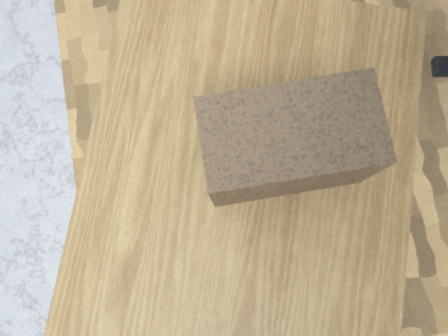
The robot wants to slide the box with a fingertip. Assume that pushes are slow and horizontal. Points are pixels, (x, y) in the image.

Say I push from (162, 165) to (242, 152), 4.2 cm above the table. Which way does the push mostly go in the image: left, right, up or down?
right

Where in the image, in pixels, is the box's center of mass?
(286, 144)

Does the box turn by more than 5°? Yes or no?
No
